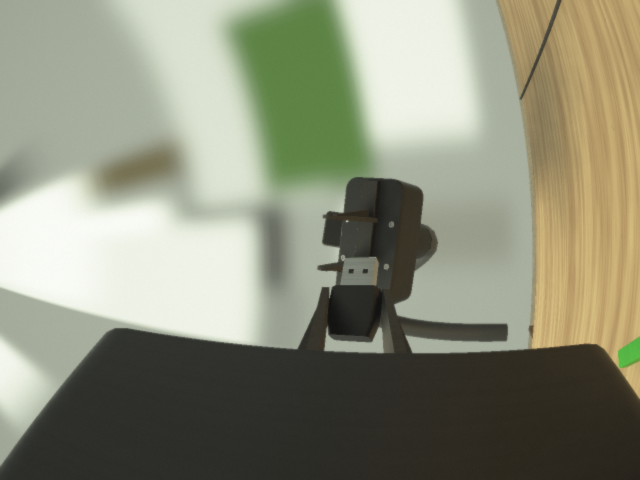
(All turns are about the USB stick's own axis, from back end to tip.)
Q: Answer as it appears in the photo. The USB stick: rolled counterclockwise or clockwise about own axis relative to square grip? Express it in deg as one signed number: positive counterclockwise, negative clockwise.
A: 18
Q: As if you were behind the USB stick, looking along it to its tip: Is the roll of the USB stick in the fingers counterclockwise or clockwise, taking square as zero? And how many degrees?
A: counterclockwise, 18 deg
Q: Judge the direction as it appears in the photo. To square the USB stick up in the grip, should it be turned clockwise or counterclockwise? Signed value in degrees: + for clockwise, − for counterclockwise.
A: 18
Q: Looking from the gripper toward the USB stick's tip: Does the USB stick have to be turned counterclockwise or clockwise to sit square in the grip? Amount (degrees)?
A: clockwise, 18 deg
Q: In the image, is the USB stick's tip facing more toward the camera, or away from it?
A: away
